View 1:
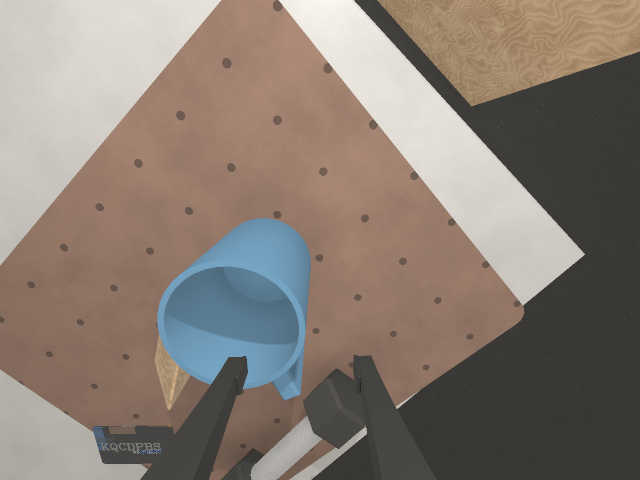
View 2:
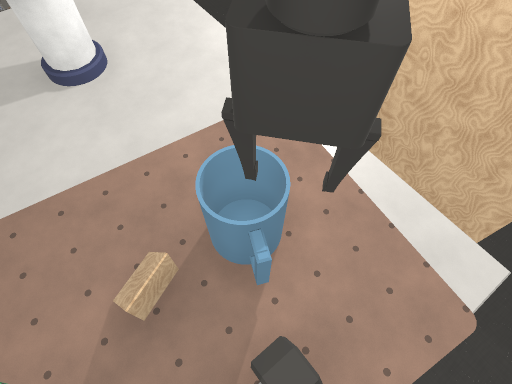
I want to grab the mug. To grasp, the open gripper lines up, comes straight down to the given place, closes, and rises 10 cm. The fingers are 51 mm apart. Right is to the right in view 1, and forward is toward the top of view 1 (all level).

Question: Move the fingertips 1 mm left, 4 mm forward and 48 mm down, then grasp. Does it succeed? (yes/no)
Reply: yes

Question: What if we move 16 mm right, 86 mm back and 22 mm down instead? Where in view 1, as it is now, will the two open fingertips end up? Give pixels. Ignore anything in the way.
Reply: (289, 452) and (369, 452)

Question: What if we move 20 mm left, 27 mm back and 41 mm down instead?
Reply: (234, 355) and (313, 354)

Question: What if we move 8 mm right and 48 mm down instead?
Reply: (278, 311) and (357, 310)
